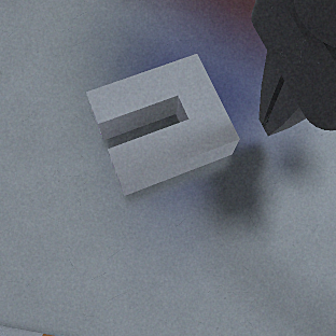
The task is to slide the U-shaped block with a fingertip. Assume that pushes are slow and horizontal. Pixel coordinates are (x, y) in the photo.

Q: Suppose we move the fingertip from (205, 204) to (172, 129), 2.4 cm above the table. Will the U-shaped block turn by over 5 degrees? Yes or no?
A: No
